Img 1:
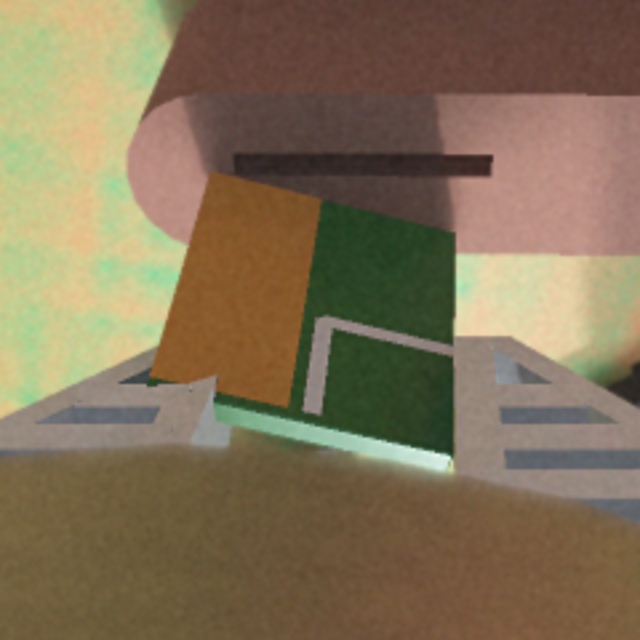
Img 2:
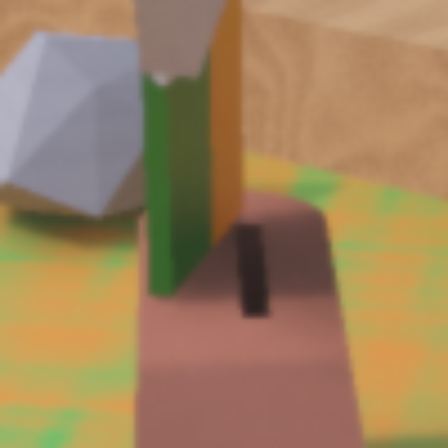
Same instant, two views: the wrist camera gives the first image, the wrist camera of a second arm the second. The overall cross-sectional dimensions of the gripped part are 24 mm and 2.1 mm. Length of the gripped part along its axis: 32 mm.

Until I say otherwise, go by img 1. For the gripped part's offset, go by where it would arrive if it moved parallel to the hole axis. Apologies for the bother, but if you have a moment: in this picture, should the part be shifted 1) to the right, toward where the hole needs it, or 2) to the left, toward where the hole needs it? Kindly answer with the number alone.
1

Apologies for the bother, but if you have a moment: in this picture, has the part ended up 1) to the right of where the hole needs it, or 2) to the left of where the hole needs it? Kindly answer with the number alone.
2

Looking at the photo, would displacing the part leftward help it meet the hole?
No

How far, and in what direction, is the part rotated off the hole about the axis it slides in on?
16 degrees clockwise

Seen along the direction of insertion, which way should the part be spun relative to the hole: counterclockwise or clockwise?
It should be spun counterclockwise.

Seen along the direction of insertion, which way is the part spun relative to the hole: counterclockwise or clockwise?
It's spun clockwise.

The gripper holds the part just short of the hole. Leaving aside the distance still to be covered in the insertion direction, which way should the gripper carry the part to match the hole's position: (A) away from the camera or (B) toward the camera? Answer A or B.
B

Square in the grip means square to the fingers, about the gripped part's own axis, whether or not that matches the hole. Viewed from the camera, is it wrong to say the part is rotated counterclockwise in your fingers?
Yes
